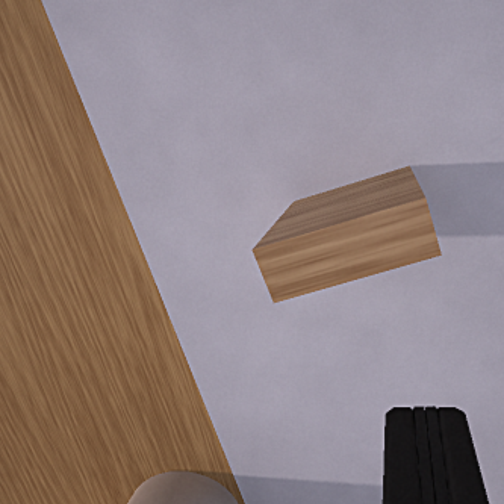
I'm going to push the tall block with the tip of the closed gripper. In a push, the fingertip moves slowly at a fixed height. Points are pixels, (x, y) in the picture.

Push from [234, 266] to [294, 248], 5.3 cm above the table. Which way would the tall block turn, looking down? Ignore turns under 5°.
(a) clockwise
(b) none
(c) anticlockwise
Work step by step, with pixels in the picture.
In the picture, it goes mostly right.
The center of mass is at [353, 223]. Projected to the push's height, it's at [351, 232].
The push's line passes through the center of mass.
Pushing right, through the center of mass, slides it with almost no turn.
Answer: b
